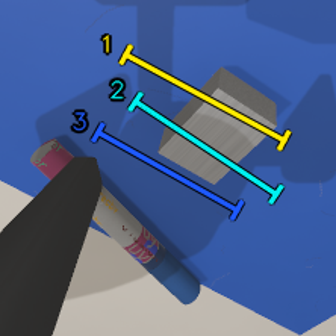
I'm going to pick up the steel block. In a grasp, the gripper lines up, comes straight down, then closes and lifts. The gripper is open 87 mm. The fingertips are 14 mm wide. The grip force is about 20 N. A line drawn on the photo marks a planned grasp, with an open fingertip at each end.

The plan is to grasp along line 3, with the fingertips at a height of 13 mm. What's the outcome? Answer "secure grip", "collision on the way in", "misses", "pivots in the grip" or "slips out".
misses
